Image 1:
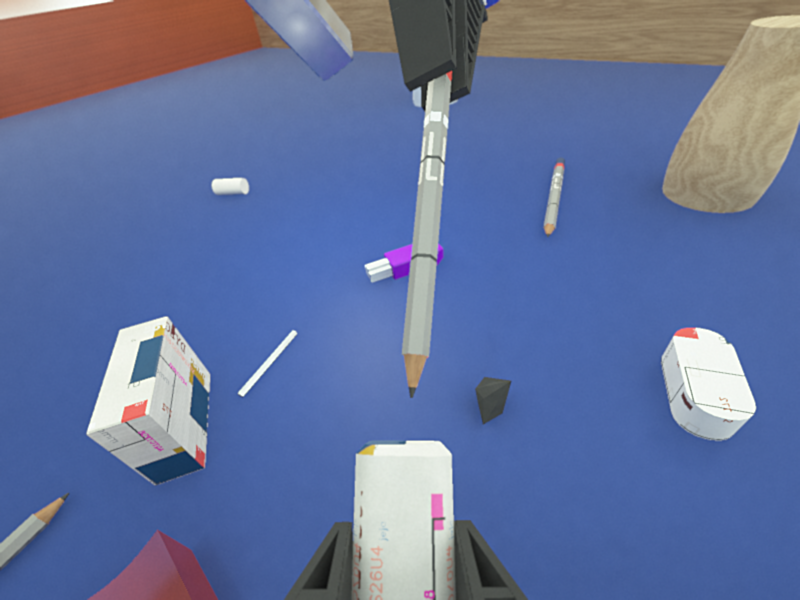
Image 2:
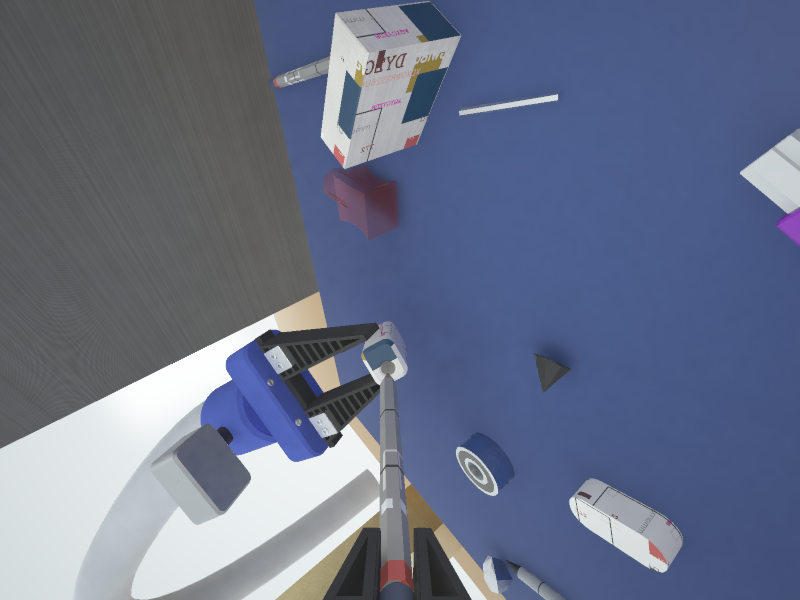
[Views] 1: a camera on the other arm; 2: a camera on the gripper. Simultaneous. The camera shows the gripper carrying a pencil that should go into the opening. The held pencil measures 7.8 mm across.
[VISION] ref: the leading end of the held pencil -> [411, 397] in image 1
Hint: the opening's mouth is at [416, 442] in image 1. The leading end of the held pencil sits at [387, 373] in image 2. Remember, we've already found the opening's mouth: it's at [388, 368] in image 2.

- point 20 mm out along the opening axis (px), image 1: [416, 367]
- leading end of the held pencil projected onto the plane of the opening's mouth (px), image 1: [411, 442]
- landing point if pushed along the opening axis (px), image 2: [388, 365]
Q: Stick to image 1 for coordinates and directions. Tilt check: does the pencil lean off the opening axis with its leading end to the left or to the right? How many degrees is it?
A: left, 6 degrees
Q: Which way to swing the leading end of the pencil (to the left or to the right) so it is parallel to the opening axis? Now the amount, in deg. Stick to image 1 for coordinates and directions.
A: right, 6 degrees
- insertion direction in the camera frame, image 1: [-0.01, 0.96, -0.27]
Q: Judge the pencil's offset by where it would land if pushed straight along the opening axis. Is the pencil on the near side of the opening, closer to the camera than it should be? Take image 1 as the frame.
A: No
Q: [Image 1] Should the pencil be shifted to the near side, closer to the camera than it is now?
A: Yes
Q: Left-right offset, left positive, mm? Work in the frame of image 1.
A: 1.3 mm
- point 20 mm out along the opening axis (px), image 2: [387, 382]
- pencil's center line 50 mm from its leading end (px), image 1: [426, 232]
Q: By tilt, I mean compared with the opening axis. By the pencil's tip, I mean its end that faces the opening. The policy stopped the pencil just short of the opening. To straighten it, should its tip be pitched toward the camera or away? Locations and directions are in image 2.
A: Its tip should be pitched away from the camera.
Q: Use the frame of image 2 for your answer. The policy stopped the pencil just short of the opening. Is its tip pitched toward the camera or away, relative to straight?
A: Its tip is pitched toward the camera.
